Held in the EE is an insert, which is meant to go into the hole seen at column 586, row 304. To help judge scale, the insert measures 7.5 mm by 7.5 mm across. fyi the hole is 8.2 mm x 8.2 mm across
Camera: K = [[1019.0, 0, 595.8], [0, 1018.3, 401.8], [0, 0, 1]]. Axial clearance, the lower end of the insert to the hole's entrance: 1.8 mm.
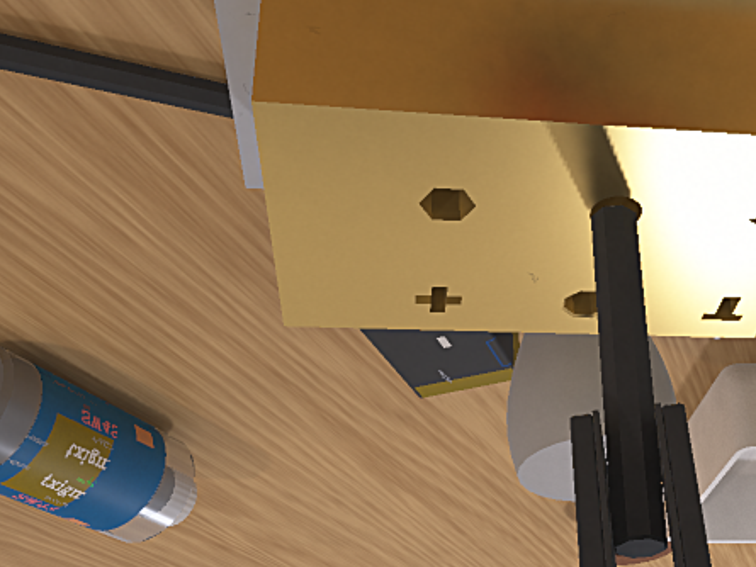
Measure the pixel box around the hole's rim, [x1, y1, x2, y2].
[564, 292, 609, 316]

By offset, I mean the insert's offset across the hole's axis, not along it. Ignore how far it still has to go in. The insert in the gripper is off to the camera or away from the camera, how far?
To the camera, 27.6 mm.

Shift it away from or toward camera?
Away

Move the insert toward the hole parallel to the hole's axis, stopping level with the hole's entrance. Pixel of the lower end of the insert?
(612, 210)

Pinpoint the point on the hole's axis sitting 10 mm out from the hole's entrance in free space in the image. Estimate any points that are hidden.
(591, 349)

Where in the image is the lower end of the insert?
(613, 218)

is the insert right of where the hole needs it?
yes

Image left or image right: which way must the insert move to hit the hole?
Image left

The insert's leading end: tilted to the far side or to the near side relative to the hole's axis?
far side

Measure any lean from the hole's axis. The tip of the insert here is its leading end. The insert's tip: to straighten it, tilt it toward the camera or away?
Toward, by 2°.

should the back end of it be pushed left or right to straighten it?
right

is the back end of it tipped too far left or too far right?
left

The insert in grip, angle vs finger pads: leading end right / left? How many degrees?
2° right
